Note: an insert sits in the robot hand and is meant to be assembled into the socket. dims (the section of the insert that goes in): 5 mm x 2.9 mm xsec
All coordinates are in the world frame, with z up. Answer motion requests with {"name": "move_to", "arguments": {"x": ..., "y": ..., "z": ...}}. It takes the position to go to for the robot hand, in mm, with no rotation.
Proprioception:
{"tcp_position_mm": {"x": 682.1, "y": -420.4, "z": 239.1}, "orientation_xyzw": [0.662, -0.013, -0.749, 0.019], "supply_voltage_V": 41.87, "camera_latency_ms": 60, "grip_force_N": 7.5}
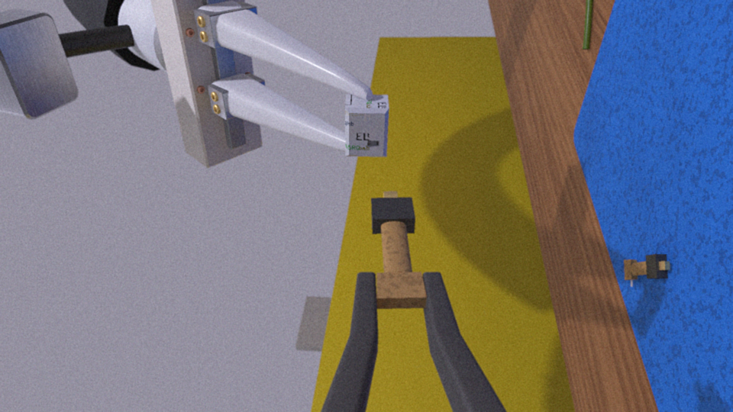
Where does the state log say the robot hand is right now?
{"x": 682.1, "y": -420.4, "z": 239.1}
